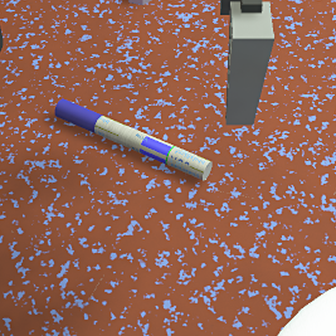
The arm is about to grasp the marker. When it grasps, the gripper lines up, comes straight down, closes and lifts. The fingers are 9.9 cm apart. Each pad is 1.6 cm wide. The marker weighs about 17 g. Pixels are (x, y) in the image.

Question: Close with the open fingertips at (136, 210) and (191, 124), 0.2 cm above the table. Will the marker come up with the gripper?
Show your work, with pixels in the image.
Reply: Way in: clear.
The fingers overlap it by 1.4 cm from their tips.
Width at the pads: 1.8 cm
Once gripped, the pads press on it head-on.
Weight: about 17 g
Center of mass: (130, 137), 3.6 cm horizontally from the middle of where it's gripped
The pads can hold that.
Answer: Yes
